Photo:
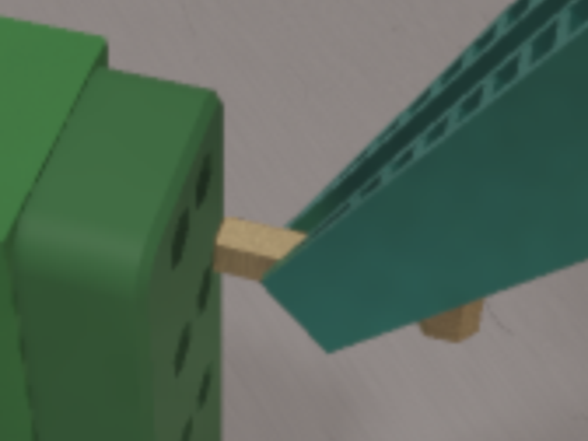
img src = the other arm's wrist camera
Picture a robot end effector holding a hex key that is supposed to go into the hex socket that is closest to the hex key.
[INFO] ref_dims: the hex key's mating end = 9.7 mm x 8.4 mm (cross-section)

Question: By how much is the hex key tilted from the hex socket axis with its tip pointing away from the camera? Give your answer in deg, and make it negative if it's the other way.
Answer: +3.4

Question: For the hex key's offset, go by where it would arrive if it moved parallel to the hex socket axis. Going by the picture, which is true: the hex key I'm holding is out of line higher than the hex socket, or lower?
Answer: higher

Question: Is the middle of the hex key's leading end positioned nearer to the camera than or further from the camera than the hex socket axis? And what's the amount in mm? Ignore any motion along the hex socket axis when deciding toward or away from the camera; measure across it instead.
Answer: Unclear from this view: somewhere between 7.0 mm nearer and 5.0 mm further. A closer look or another angle would help.

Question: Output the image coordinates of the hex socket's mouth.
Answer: (179, 239)

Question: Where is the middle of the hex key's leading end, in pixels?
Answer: (220, 242)

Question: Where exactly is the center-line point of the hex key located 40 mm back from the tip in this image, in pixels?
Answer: (481, 304)

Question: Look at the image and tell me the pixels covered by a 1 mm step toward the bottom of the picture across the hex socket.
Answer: 6.5

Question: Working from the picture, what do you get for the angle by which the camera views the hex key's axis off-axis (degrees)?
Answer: 76.4°

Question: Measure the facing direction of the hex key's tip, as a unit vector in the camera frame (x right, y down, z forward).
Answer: [-0.94, -0.20, 0.29]

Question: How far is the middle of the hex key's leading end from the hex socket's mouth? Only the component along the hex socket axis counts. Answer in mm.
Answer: 6.3 mm

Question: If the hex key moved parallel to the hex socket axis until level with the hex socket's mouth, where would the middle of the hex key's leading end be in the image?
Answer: (180, 233)
